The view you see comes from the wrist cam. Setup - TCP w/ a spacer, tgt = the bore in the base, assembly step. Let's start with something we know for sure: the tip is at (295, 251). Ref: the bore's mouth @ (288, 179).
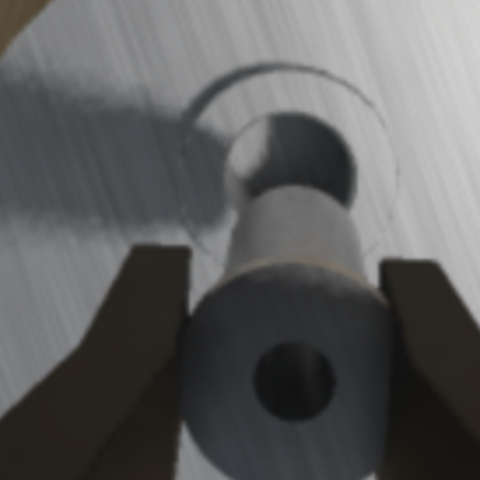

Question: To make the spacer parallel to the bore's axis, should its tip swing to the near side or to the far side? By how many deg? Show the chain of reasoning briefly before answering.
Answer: Tip at (295, 251)
30 mm back along its center line: (294, 380)
If it were straight, that would be at (309, 381)
The difference has a component of 2.2 px to the near side
At about 9.9 px/mm, that's 2.2 / 9.9 = 0.2 mm
Its back end leans asin(0.2 / 30) = 0° that way
Final answer: 0°

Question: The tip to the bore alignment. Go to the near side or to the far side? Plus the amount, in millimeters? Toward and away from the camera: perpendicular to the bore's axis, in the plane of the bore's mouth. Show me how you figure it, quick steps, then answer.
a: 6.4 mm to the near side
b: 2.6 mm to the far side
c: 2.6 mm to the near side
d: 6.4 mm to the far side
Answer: Tip at (295, 251), bore at (288, 179)
Gap along the axis ≈ 20.3 mm
Pushed straight in, it lands at (288, 195)
Its miss has a component of 16.6 px to the far side
Scale that way ≈ 6.34 px/mm
Offset = 16.6 / 6.34 = 2.6 mm
Final answer: c

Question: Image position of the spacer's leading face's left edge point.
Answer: (229, 257)

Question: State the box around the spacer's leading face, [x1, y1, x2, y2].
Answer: [229, 186, 361, 316]

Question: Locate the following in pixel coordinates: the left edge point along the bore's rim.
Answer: (225, 186)

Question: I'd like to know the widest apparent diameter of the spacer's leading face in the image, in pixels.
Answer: 133

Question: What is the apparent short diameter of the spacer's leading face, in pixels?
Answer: 129

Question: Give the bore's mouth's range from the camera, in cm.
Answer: 14.5 cm

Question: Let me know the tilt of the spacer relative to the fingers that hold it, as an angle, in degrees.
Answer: 3

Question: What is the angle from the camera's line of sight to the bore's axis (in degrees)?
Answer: 19
